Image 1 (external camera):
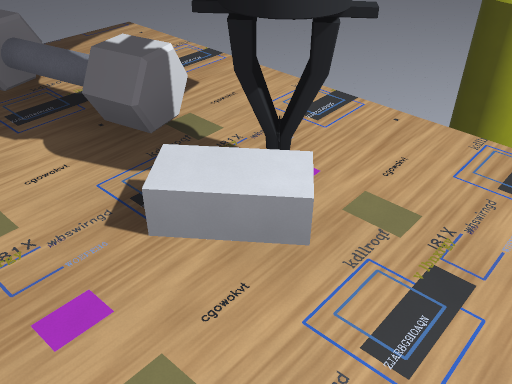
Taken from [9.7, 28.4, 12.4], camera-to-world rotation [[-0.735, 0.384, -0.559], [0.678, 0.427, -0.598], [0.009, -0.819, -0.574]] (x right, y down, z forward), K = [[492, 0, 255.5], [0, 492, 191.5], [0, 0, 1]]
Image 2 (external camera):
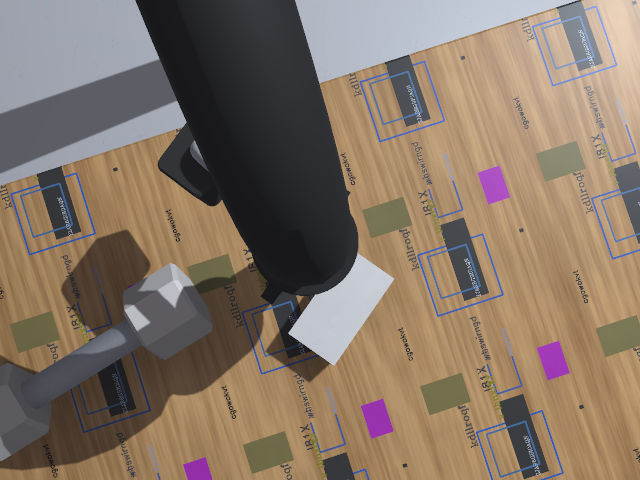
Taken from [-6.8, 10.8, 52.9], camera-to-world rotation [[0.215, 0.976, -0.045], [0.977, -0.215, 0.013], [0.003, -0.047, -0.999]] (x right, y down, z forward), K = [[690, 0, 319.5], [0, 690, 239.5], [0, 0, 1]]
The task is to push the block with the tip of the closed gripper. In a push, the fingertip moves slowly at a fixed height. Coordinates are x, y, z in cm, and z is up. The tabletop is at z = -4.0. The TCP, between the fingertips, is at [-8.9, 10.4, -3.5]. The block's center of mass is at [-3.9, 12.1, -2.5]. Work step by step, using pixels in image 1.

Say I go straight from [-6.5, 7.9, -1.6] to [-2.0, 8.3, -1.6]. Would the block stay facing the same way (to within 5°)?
Center of mass: [233, 192]
Path: [221, 132] to [161, 160]
Looking along the push, its line passes 3.9 cm right of the center of mass.
Pushing on the right turns it counterclockwise.
Answer: No
